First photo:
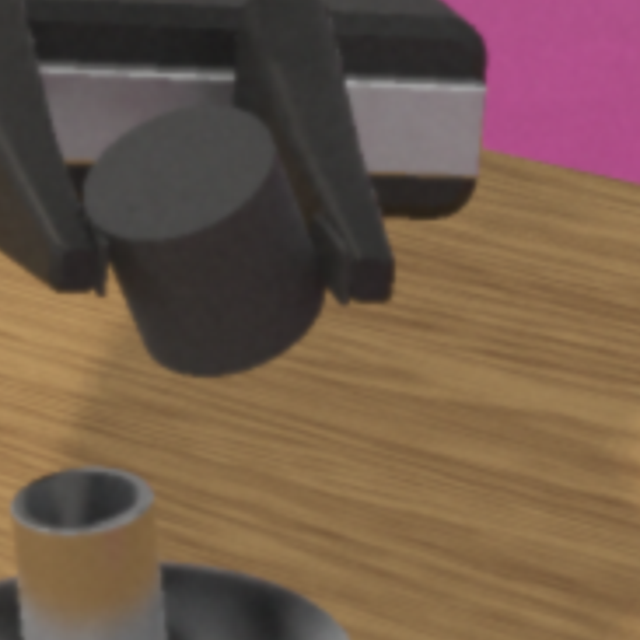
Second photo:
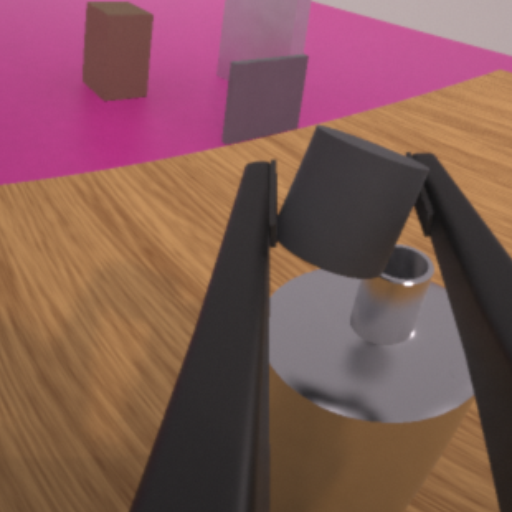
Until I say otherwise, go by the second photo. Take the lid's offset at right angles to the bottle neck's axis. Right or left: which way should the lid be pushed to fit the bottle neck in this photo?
It should be pushed to the right.
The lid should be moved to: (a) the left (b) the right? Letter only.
b
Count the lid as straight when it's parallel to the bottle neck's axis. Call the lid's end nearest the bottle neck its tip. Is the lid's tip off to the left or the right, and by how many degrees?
The left, 10°
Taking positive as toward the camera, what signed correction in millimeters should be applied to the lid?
-20.1 mm
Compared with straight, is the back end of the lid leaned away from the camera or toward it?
Away from the camera
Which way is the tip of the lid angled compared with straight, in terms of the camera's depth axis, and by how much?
Toward the camera, 19°
